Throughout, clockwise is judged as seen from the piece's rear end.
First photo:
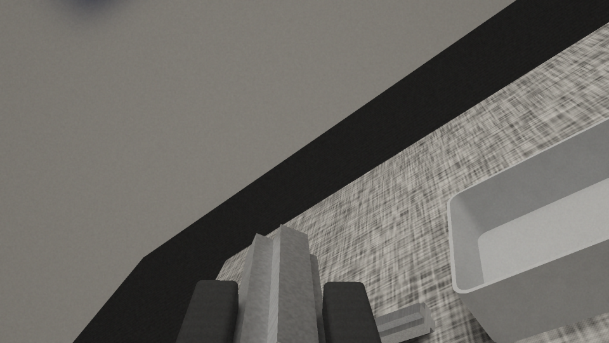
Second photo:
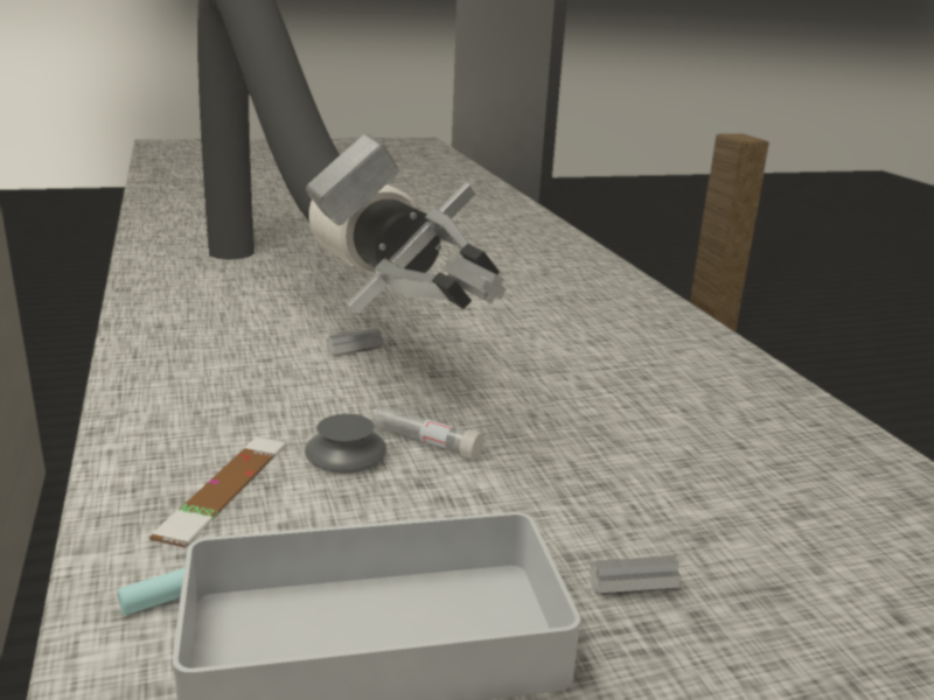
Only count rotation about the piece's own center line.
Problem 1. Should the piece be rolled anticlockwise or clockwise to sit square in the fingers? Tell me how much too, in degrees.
22° anticlockwise

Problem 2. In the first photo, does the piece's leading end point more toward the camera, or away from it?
Away
